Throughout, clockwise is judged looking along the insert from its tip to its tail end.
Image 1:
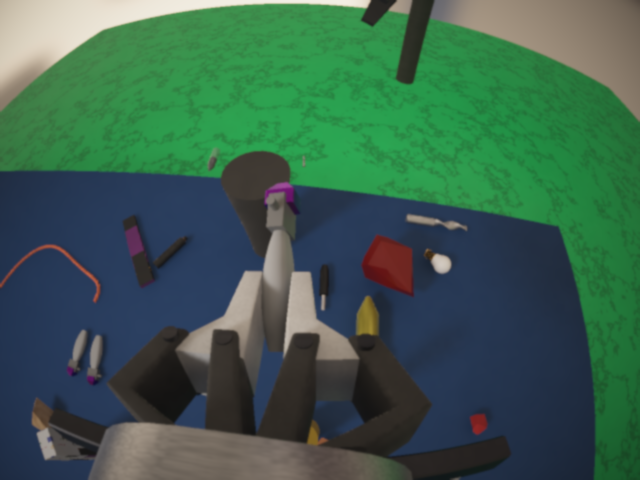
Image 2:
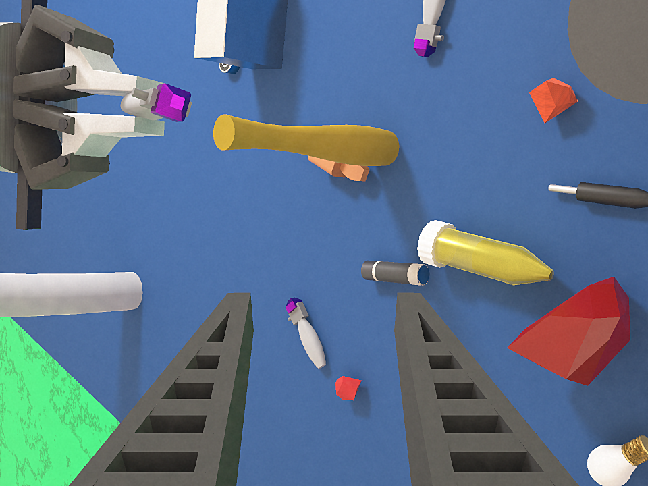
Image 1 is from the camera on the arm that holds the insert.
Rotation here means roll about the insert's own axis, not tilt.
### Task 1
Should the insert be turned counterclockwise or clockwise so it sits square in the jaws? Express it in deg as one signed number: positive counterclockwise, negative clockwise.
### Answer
13
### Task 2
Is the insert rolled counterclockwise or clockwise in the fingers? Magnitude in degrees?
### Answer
Clockwise, 13°
